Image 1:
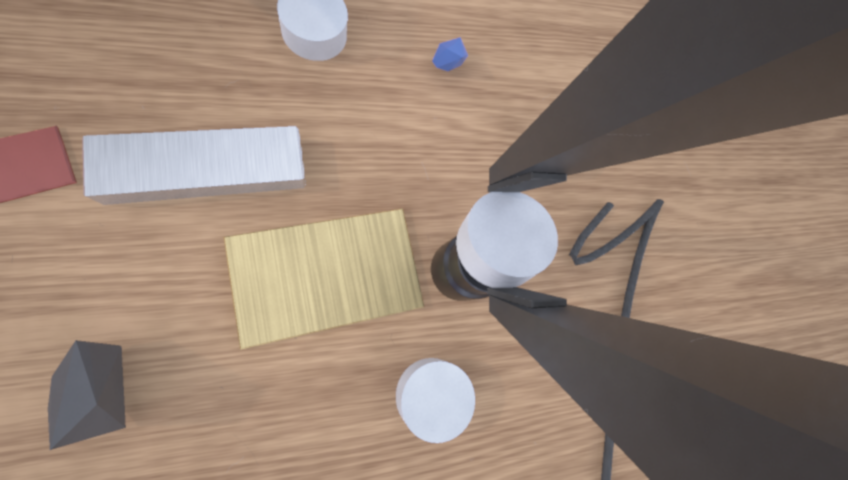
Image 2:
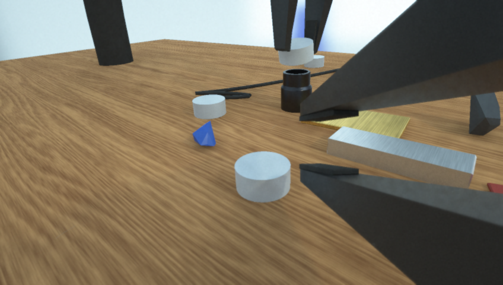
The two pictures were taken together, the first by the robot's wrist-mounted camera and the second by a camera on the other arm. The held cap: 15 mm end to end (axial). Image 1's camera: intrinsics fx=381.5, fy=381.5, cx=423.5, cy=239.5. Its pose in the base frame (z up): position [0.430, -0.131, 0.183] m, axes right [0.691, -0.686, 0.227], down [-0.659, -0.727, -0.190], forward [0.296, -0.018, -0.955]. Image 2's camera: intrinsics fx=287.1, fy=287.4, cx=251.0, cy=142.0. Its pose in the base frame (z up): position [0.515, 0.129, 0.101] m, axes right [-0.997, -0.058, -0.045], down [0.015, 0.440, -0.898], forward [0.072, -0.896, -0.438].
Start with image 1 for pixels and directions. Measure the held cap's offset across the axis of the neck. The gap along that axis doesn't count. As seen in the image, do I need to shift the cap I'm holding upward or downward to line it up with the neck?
downward
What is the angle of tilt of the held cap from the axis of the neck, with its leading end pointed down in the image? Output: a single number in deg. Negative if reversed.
12
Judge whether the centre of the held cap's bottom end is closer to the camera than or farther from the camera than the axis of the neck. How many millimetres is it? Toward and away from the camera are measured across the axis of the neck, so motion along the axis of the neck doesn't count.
Closer, 0.5 mm
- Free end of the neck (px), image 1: [489, 259]
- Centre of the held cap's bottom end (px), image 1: [497, 247]
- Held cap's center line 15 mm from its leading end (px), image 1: [513, 231]
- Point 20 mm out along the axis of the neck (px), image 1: [511, 251]
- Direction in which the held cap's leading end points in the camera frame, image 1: [-0.18, 0.38, 0.91]
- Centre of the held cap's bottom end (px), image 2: [296, 59]
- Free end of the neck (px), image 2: [296, 71]
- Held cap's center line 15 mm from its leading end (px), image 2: [295, 43]
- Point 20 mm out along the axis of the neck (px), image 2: [297, 50]
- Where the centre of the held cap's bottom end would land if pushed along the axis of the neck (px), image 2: [296, 72]
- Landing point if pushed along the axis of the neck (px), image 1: [485, 252]
